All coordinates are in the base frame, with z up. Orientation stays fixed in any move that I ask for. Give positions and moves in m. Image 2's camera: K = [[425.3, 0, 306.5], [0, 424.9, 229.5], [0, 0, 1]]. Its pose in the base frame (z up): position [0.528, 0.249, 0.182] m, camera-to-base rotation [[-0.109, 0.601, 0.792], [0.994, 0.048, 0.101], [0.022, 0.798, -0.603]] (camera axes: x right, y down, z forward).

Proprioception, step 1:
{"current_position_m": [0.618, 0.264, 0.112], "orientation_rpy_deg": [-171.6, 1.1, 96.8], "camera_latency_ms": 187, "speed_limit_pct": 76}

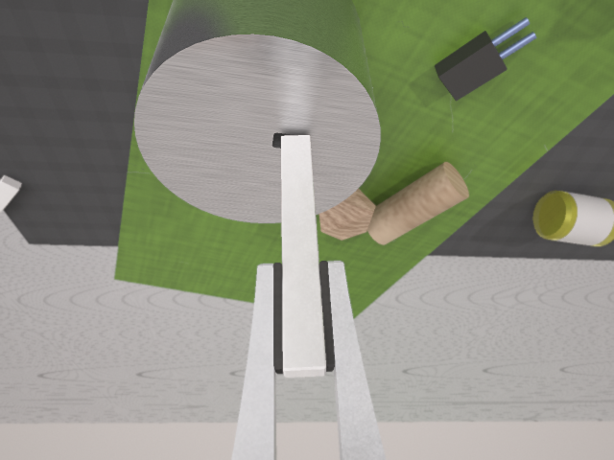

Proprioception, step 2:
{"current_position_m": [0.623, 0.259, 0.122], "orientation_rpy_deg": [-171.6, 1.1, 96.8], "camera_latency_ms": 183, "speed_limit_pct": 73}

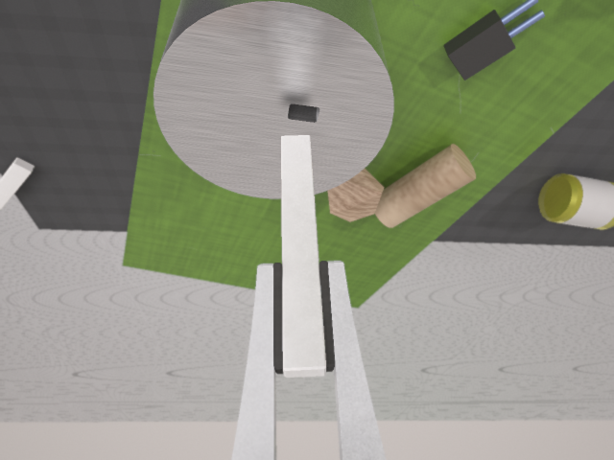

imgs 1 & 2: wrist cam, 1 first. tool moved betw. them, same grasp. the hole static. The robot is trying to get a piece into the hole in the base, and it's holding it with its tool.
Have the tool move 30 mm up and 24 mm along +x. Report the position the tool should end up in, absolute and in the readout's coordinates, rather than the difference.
[0.647, 0.259, 0.152]
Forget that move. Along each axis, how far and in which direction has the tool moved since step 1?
[0.005, -0.005, 0.010]
